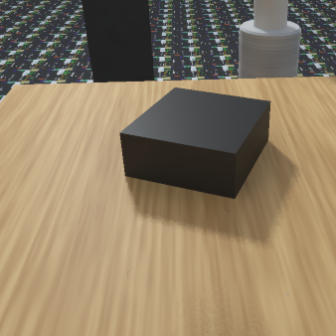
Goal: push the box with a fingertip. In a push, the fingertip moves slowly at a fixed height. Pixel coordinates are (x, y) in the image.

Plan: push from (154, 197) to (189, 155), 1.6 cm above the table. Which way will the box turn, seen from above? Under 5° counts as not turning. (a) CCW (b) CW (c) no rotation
c
